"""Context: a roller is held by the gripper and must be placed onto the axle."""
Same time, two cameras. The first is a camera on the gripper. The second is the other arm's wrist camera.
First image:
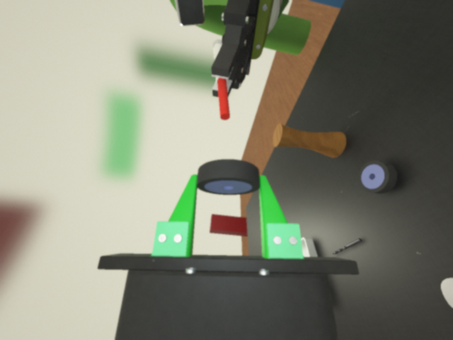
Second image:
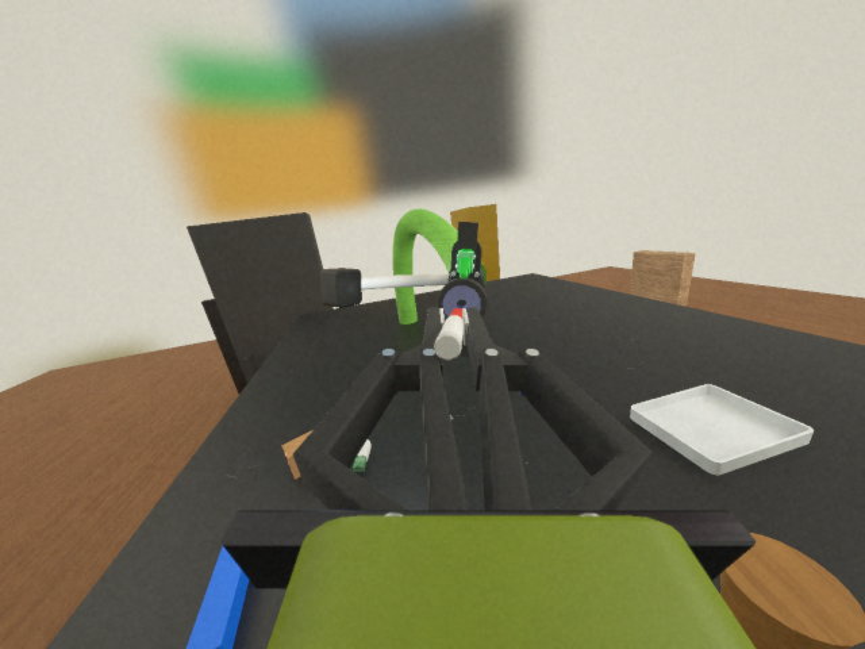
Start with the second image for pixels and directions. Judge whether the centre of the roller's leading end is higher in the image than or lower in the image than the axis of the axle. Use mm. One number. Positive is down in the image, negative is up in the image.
-1
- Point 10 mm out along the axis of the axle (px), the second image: [458, 311]
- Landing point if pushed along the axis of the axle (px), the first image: [223, 118]
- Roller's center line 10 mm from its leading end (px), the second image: [462, 301]
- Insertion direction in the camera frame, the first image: [-0.08, -0.92, 0.37]
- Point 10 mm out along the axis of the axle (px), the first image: [226, 128]
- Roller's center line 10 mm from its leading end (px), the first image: [228, 186]
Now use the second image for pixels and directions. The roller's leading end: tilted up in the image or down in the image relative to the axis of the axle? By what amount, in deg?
Down, 5°
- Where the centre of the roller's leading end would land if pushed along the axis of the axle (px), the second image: [459, 312]
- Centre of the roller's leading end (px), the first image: [228, 171]
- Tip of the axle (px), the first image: [225, 117]
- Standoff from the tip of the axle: 42 mm
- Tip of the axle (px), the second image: [457, 313]
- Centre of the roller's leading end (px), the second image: [461, 304]
